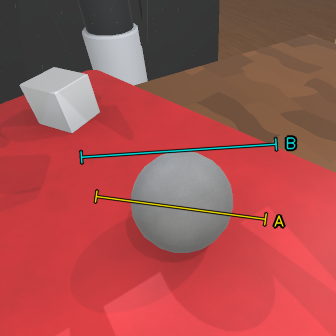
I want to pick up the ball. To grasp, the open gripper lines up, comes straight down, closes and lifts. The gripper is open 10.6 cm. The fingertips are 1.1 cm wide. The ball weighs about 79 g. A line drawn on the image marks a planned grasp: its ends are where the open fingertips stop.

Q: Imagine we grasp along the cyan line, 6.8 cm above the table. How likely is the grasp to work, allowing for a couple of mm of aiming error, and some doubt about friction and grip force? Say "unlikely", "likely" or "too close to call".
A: unlikely
